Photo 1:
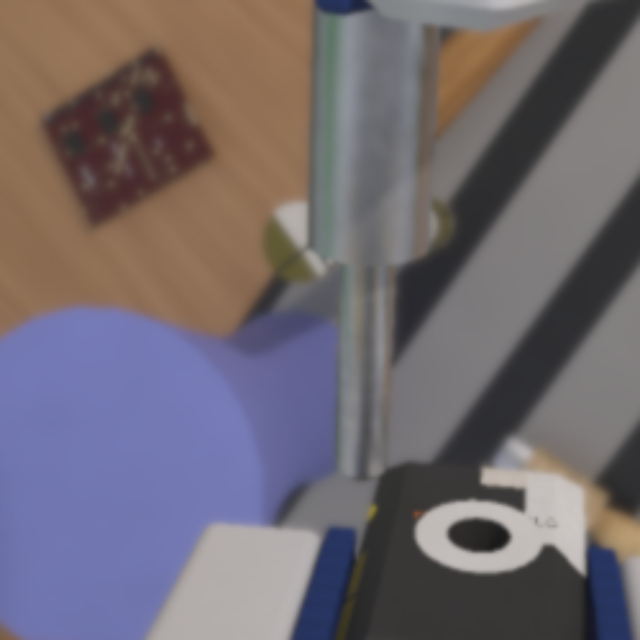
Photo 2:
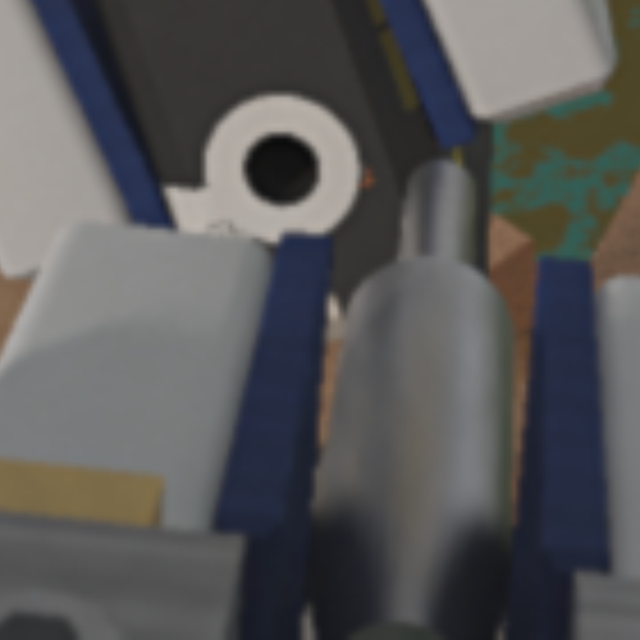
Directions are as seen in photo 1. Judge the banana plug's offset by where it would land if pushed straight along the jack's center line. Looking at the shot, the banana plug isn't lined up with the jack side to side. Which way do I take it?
Right
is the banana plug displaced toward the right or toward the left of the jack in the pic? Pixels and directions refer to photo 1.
toward the left
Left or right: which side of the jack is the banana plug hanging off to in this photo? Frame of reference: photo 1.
left
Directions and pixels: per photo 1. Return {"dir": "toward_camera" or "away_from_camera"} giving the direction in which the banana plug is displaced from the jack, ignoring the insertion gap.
{"dir": "away_from_camera"}
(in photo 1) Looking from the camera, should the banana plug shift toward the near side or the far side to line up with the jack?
Near side
